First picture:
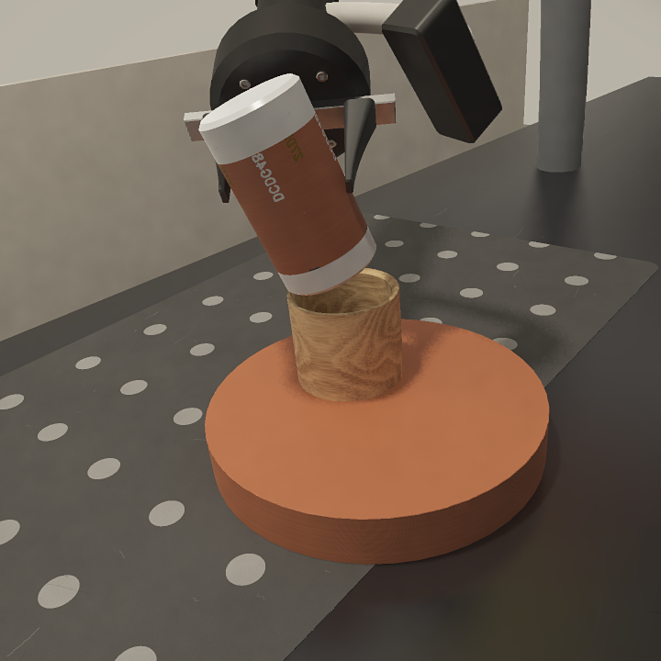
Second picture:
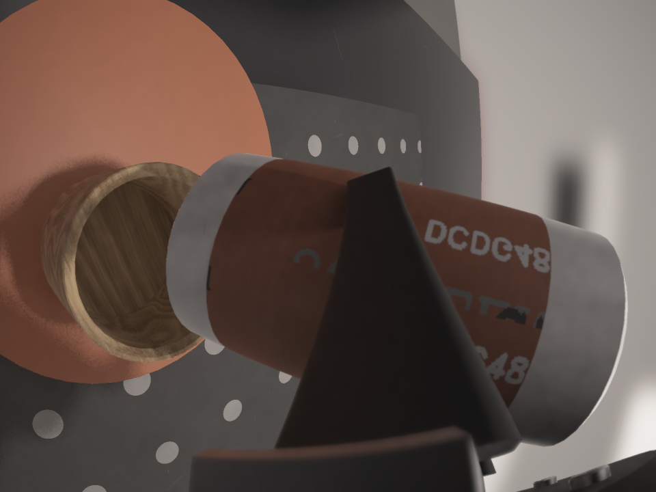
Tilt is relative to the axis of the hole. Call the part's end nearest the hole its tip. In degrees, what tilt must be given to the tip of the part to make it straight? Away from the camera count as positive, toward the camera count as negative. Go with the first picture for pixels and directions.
-2.2°

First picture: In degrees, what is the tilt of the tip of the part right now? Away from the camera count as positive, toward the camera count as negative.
+2.2°

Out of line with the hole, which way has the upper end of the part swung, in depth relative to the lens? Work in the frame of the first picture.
Toward the lens

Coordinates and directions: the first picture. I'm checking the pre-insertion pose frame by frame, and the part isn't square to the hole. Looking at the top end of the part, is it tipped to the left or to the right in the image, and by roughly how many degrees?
To the left, about 19.3°

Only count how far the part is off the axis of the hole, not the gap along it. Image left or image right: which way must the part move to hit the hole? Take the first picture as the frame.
Image right

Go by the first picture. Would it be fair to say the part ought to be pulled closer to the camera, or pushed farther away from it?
pushed
